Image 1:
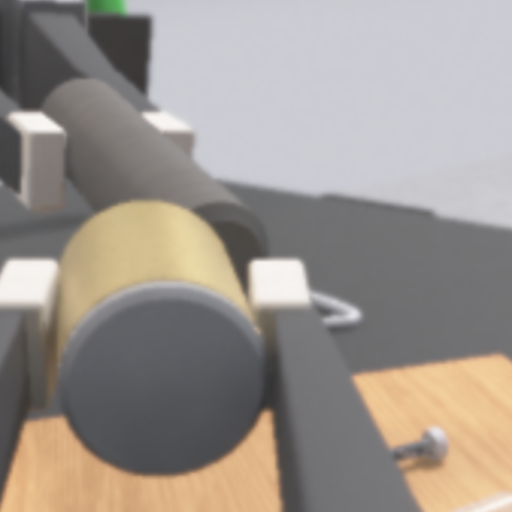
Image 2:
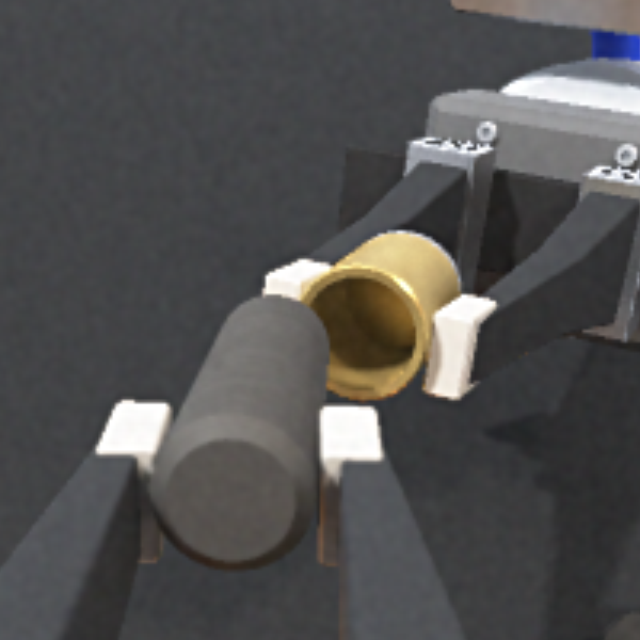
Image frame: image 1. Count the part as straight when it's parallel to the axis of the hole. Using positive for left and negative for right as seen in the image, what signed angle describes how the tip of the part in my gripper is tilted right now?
-12.9°
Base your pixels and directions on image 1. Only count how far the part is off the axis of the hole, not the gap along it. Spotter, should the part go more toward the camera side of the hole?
Yes
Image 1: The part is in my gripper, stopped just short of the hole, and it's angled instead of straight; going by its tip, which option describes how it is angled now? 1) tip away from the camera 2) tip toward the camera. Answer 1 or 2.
1
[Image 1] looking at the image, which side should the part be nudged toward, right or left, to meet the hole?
left
